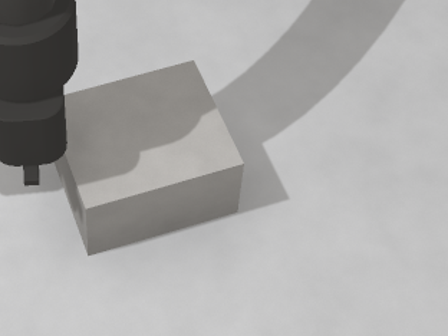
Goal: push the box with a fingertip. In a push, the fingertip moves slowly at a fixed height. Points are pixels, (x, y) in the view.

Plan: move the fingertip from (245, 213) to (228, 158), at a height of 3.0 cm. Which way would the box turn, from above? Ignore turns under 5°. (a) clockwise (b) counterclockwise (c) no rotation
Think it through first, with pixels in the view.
In the view, it goes mostly up.
The center of mass is at (141, 156).
The push's line passes right of the center of mass.
Pushing up, right of the center of mass, turns it counterclockwise.
Answer: b
